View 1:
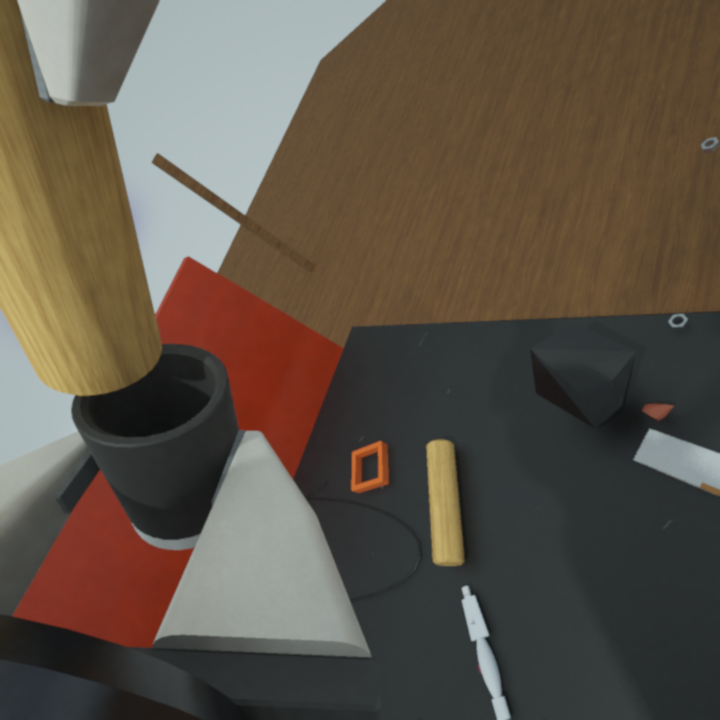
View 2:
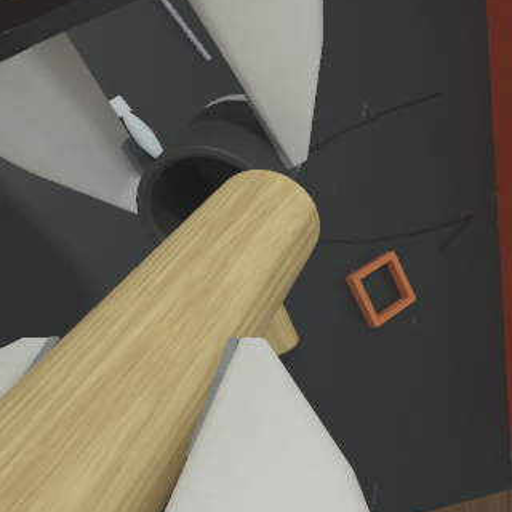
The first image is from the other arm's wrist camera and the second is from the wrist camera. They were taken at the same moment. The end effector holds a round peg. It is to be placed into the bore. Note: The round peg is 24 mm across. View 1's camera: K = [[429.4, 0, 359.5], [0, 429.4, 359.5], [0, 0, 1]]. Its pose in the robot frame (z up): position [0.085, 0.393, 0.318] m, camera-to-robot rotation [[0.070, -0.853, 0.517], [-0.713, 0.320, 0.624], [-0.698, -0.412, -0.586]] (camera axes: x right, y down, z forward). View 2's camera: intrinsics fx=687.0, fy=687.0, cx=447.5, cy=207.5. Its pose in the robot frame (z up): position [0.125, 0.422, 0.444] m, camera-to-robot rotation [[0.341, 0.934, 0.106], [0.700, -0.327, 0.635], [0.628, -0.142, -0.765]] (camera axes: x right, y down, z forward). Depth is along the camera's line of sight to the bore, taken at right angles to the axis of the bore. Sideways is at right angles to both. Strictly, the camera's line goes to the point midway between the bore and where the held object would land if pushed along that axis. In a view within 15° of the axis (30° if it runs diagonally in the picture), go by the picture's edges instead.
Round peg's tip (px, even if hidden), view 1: (103, 359)
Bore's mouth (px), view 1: (153, 387)
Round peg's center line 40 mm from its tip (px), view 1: (35, 176)
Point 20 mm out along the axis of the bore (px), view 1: (123, 308)
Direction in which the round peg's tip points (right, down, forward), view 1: [-0.16, 0.70, 0.70]
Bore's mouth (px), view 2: (206, 210)
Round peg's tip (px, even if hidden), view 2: (269, 217)
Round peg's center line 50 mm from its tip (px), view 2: (166, 348)
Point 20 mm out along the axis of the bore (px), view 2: (178, 254)
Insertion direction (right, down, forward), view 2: [-0.04, -0.42, 0.90]
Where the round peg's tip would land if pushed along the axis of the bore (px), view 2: (270, 213)
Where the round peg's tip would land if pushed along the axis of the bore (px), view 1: (106, 364)

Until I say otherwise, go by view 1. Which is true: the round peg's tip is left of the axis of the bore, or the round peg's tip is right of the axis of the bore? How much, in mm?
Left, 6.6 mm

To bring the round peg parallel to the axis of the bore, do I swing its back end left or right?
Left

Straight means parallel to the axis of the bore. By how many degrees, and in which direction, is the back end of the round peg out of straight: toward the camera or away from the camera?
7°, toward the camera

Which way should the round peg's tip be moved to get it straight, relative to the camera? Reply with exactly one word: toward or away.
toward

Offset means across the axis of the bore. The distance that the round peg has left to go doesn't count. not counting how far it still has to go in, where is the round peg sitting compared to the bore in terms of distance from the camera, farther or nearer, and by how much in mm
farther, 12.5 mm

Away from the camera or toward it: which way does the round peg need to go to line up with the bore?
toward

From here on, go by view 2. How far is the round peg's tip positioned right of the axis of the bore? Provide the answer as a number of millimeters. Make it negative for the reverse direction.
12.6

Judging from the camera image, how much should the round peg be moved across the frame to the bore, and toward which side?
12.6 mm toward the left
